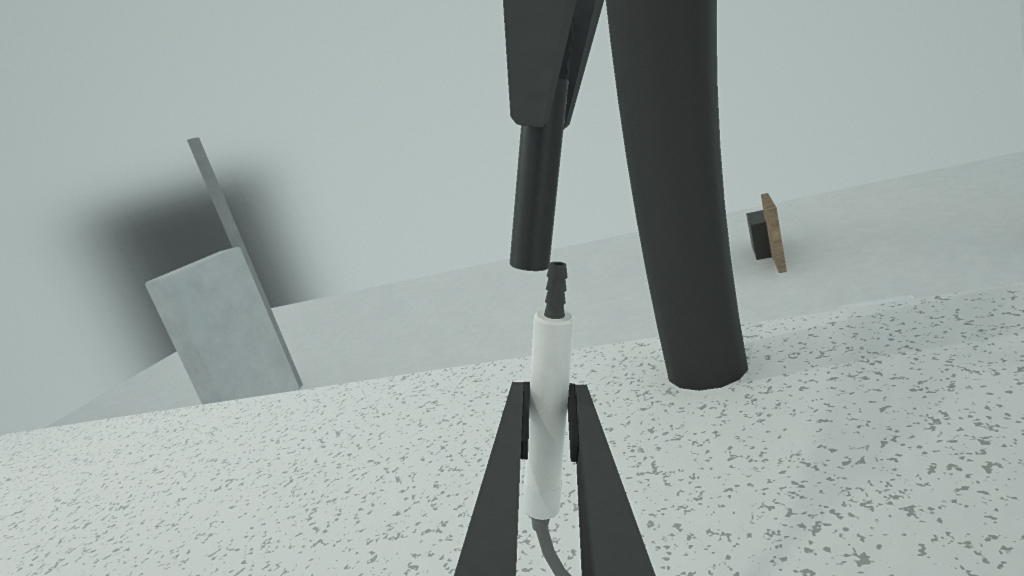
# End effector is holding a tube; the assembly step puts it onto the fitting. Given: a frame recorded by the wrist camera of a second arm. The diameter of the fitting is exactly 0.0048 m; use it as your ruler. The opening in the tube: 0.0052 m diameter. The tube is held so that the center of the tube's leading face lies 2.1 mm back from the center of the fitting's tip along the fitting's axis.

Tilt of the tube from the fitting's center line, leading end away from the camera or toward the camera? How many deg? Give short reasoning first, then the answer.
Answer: If it were straight, the tube would be seen about 72° from end-on
It's seen about 77° from end-on
Its back end leans 77 - 72 = 5° away from the camera, so its leading end points toward the camera
So: toward, 5°
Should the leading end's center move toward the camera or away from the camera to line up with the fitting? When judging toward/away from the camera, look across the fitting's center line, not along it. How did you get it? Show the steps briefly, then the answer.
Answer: Leading end at [529, 266], fitting at [557, 263]
Gap along the axis ≈ 2.1 mm
Pushed straight on, it lands at [528, 276]
Its miss has a component of 14.2 px toward the camera
Scale that way ≈ 1.44 px/mm
Offset = 14.2 / 1.44 = 9.9 mm
So: away
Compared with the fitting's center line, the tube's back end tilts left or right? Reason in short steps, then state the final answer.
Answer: Leading end at [529, 266]
20 mm back along its center line: [538, 168]
If it were straight, that would be at [534, 169]
The difference has a component of 3.9 px right
At about 5.08 px/mm, that's 3.9 / 5.08 = 0.8 mm
Its back end leans asin(0.8 / 20) = 2° that way, so its leading end points left
So: right
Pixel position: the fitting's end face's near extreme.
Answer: [557, 266]
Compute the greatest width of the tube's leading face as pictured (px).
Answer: 40 px
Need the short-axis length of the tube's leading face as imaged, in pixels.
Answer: 9 px
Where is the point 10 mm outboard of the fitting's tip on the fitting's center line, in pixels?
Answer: [560, 220]
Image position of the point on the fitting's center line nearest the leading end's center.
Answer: [558, 254]
